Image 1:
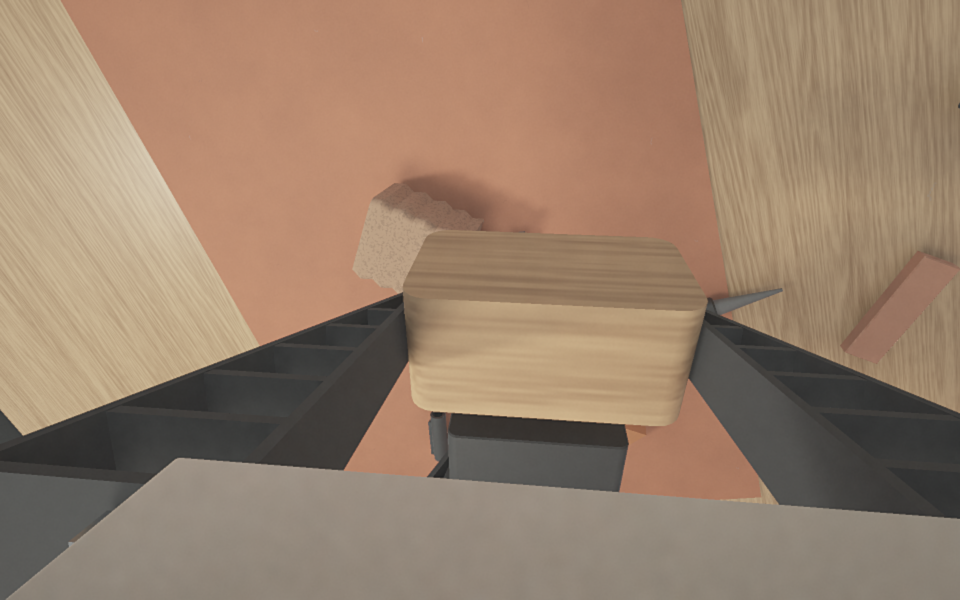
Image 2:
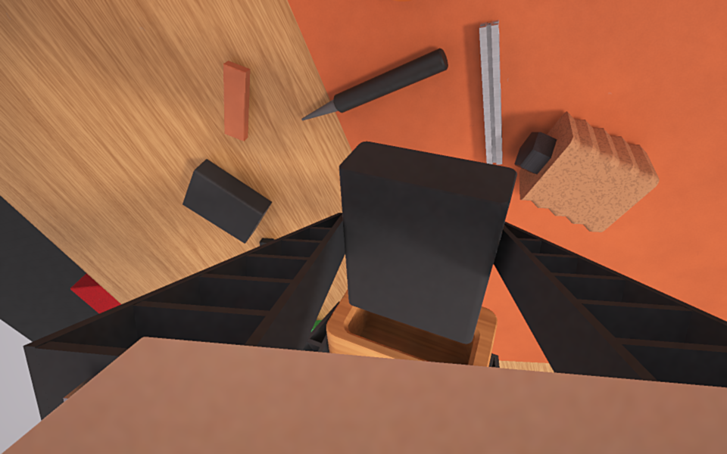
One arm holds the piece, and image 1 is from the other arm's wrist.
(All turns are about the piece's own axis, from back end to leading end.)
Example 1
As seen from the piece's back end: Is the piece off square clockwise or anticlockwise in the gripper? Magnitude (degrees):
17.4° clockwise
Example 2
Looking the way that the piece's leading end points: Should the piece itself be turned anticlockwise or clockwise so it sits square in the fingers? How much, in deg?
17.4° anticlockwise
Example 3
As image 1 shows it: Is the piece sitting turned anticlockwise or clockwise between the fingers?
anticlockwise
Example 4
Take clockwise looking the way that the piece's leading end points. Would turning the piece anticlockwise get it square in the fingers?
yes
